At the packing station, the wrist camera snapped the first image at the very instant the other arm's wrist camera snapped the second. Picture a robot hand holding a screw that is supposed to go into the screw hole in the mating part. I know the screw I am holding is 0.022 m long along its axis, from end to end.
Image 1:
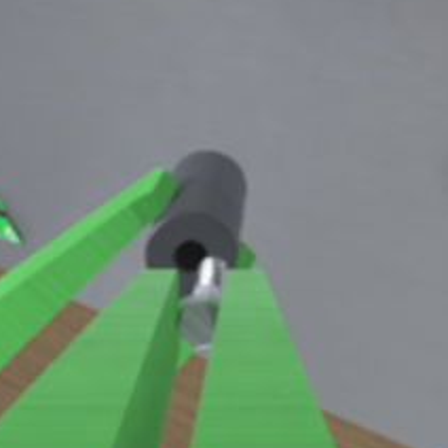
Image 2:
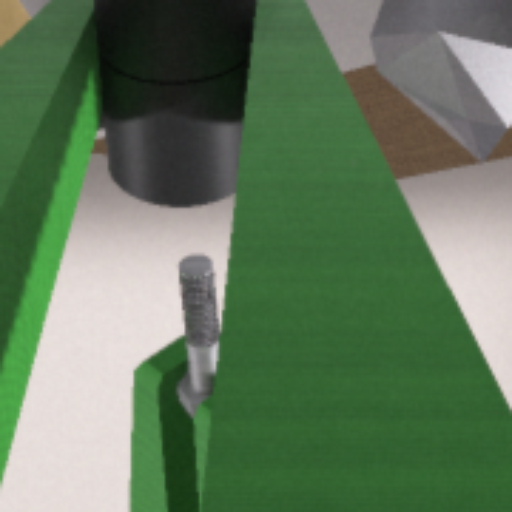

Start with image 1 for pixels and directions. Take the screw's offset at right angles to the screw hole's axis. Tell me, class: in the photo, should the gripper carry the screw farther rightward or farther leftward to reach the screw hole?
It should carry it farther leftward.
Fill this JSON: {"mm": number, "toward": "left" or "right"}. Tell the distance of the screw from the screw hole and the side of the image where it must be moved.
{"mm": 3.8, "toward": "left"}
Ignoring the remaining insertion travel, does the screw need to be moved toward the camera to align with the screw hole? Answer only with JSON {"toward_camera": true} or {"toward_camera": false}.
{"toward_camera": false}
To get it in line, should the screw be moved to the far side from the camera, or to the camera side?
To the far side from the camera, 6.0 mm.
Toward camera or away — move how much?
6.0 mm away from the camera.
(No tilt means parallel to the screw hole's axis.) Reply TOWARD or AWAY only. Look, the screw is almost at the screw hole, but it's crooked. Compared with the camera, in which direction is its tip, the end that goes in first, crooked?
AWAY
